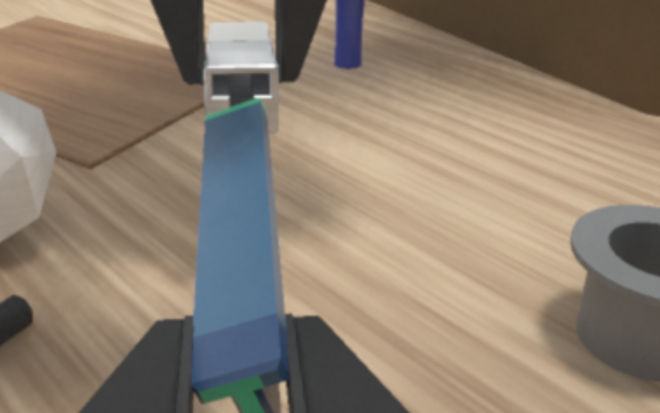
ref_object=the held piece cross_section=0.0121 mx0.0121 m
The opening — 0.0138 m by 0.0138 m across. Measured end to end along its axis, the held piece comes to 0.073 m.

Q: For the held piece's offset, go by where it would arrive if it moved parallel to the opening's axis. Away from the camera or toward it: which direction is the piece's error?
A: Toward the camera.

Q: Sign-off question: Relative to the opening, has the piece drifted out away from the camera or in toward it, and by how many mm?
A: In toward the camera, 2 mm

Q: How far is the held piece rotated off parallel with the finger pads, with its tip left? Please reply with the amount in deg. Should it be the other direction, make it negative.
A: 0

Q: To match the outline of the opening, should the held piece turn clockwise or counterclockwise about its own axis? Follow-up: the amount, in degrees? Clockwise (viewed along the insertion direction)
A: 20° clockwise

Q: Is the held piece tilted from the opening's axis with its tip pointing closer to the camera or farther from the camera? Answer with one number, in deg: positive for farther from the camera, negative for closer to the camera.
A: -10

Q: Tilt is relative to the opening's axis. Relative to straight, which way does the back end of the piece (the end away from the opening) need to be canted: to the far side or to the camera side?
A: Camera side
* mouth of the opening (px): (241, 101)
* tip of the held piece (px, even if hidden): (243, 128)
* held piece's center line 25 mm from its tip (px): (245, 195)
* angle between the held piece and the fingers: 10°
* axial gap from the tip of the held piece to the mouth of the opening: 25 mm
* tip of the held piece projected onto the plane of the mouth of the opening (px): (241, 94)
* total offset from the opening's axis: 2 mm
